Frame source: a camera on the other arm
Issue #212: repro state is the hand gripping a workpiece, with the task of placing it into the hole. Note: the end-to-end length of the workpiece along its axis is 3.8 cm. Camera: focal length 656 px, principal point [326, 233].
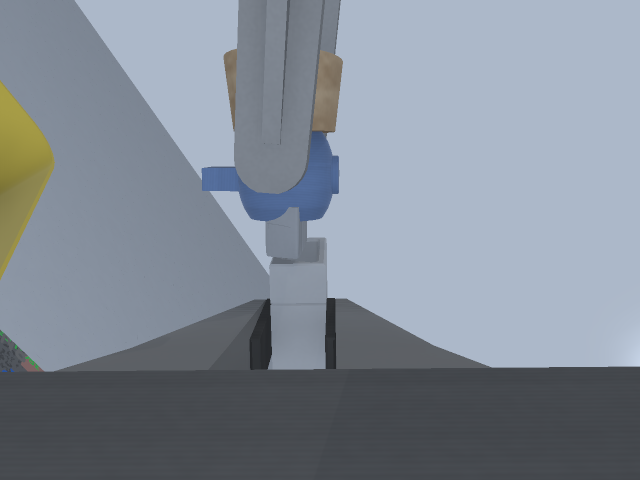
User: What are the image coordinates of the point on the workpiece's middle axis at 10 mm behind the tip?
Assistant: [286, 202]

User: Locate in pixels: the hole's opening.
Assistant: [300, 249]

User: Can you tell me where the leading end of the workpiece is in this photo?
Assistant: [286, 250]

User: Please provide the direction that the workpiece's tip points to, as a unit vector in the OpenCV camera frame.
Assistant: [0.00, 0.99, 0.14]

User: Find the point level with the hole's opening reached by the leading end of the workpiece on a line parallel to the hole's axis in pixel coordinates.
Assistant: [286, 254]

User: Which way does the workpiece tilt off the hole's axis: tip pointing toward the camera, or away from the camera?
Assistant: toward

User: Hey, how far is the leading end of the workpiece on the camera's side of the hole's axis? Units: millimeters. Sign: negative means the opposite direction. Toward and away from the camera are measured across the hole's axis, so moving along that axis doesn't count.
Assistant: +4

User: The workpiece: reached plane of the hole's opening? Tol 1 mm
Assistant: yes

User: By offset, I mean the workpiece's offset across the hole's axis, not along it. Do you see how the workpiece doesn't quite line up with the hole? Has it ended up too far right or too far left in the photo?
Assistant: It's ended up too far left.

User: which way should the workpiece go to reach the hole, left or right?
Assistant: right

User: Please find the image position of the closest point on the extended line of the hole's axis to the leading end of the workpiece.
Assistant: [300, 245]

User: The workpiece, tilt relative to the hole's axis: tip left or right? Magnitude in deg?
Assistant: 1 degree left

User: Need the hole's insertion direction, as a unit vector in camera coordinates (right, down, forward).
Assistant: [0.01, 0.98, 0.21]
